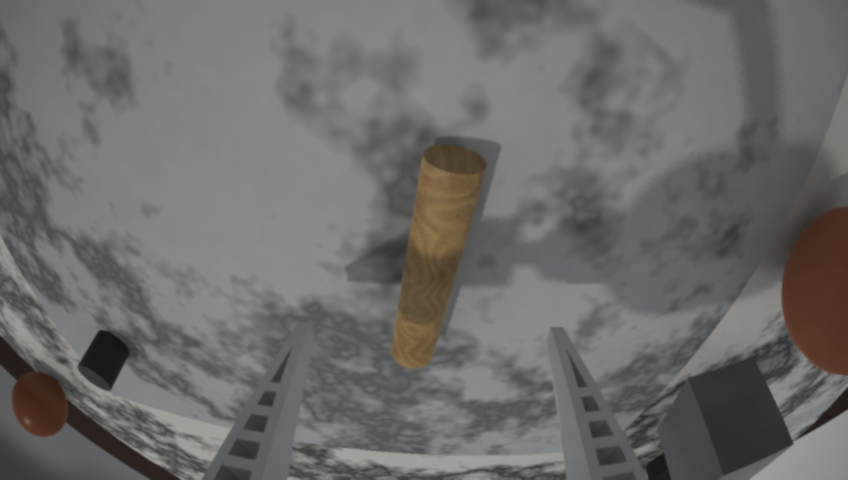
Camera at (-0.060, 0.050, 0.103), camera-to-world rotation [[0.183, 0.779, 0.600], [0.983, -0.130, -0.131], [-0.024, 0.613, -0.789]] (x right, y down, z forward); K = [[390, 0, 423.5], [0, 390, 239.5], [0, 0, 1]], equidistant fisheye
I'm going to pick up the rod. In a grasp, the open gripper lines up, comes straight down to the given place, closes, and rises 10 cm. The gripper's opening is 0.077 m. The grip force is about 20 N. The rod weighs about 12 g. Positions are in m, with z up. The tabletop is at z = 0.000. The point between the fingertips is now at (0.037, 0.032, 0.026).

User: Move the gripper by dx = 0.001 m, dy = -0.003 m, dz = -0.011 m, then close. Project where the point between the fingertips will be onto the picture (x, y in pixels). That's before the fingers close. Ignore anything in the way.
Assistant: (421, 313)

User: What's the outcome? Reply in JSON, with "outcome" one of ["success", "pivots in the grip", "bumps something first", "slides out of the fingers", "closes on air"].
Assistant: {"outcome": "slides out of the fingers"}

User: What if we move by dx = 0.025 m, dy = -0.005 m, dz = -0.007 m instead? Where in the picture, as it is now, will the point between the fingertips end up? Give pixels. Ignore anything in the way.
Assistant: (429, 362)

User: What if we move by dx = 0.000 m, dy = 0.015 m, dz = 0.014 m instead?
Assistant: (478, 367)

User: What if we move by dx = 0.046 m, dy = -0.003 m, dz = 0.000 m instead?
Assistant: (441, 403)
